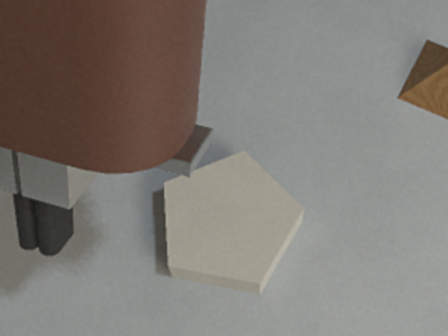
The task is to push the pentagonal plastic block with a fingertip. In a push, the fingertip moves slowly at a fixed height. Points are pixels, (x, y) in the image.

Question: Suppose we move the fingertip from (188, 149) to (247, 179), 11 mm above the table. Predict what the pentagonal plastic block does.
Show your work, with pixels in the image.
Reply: In the image, it goes mostly right.
The center of mass is at (228, 223).
The push's line passes above the center of mass.
Pushing right, above the center of mass, turns it clockwise.
Answer: It slides, and turns clockwise by about 30° (seen from above).
